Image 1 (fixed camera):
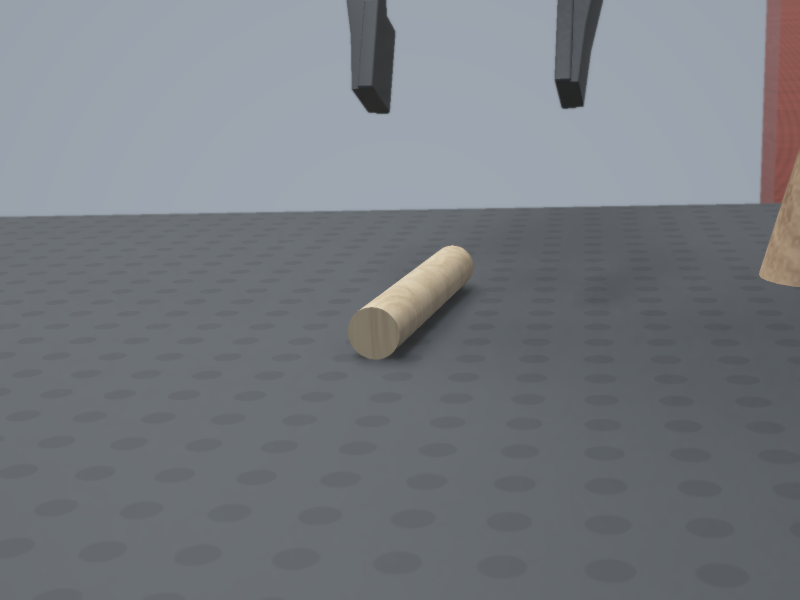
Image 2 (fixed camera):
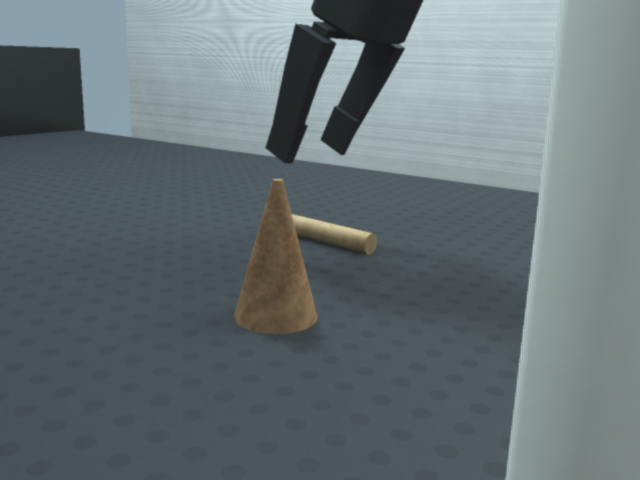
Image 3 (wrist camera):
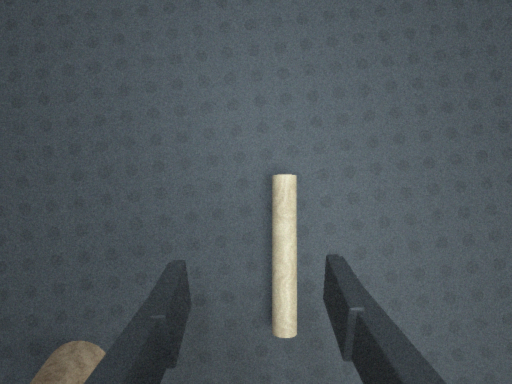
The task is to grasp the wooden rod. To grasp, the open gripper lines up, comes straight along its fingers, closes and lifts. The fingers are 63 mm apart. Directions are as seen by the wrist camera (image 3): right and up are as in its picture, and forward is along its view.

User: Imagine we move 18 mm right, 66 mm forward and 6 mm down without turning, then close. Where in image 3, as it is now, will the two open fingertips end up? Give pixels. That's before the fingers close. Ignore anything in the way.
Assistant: (236, 261) and (327, 257)

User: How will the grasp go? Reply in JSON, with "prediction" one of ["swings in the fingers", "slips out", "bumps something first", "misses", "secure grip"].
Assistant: {"prediction": "secure grip"}
